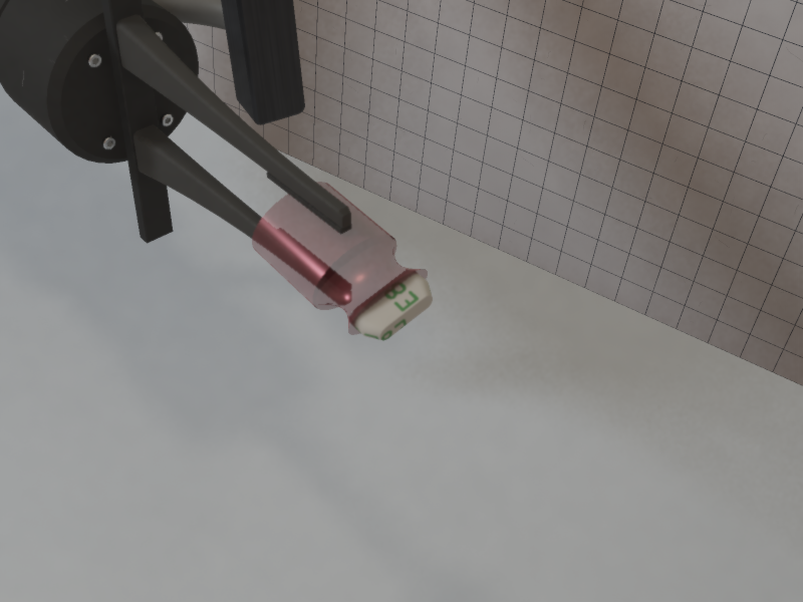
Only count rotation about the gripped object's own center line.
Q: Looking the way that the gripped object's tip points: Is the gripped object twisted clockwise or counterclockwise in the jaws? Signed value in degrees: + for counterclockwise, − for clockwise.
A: -16
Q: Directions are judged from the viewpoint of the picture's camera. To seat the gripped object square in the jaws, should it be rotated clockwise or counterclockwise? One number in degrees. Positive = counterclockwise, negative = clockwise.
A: -16
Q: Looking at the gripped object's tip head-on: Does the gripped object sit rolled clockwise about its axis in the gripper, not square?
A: no
